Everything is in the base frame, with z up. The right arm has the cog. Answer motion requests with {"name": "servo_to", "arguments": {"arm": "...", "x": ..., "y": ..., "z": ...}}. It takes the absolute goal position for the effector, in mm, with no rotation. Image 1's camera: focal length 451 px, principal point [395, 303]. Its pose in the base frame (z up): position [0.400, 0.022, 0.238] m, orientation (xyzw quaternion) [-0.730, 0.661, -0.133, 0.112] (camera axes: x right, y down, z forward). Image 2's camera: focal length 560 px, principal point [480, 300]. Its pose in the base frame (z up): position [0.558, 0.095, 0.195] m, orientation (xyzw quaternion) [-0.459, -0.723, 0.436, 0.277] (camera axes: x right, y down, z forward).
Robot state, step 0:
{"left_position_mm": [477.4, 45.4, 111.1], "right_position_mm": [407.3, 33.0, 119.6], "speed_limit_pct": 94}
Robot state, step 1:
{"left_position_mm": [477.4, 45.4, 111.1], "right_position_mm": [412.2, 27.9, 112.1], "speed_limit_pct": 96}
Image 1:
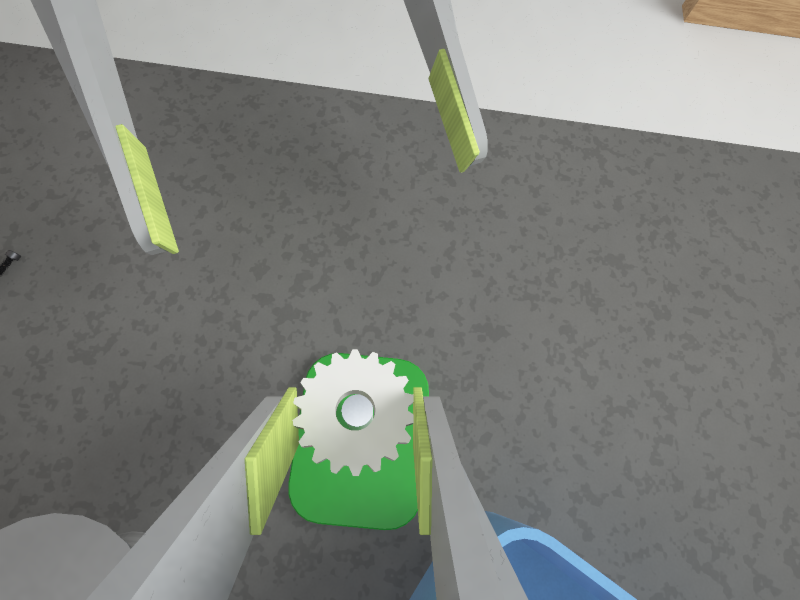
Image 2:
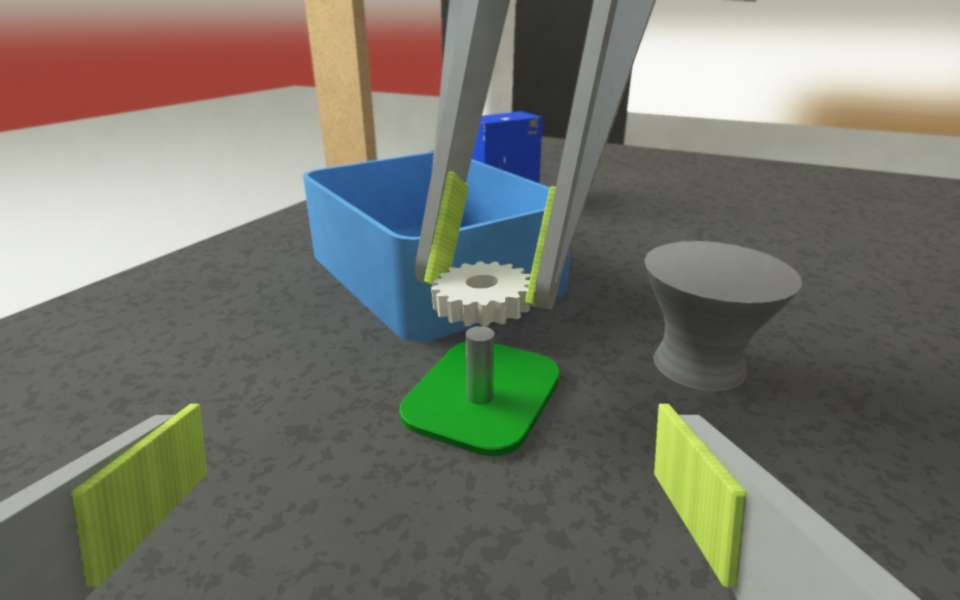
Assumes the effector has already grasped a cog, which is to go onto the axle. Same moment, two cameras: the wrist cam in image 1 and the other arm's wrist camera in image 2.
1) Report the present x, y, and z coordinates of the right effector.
[412.2, 27.9, 112.1]
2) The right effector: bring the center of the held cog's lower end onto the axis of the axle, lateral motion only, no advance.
{"name": "servo_to", "arguments": {"arm": "right", "x": 414.3, "y": 27.9, "z": 112.1}}
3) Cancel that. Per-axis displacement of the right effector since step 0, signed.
[4.9, -5.1, -7.5]
